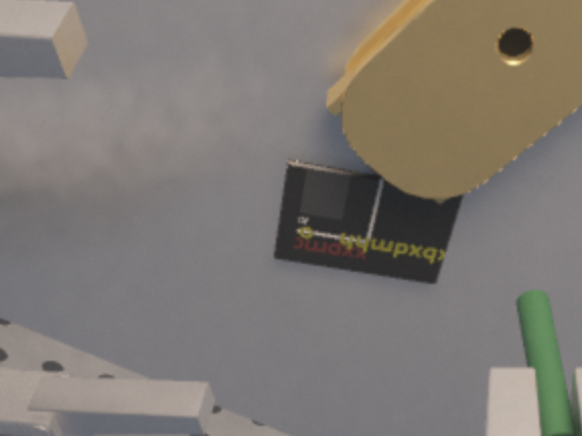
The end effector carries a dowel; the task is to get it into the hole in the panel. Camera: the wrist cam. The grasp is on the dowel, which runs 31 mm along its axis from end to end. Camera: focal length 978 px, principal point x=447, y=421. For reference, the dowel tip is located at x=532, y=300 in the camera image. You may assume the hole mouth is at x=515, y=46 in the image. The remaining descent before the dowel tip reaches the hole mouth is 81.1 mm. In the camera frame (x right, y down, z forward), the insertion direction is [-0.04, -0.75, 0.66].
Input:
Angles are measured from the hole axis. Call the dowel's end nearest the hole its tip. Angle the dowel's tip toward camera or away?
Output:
away

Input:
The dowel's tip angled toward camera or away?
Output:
toward

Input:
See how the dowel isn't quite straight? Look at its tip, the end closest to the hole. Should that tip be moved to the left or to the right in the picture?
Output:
Right

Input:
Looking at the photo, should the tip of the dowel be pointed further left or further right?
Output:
It should be pointed further right.

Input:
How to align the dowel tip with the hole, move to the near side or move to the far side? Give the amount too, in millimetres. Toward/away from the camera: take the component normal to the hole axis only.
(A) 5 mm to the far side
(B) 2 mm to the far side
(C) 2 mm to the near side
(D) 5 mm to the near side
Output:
D

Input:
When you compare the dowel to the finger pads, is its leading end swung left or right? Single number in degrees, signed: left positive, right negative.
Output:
5

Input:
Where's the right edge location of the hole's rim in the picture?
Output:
x=532, y=42

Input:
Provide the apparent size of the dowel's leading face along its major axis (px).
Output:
33 px

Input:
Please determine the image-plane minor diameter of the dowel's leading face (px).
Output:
21 px

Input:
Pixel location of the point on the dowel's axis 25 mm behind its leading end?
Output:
x=553, y=413

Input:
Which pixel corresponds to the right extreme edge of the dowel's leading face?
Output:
x=548, y=297

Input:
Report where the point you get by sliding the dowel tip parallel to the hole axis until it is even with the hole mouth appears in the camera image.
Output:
x=499, y=70

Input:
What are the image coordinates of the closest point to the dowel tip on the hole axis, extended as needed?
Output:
x=554, y=275

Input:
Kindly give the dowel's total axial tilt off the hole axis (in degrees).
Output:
8°
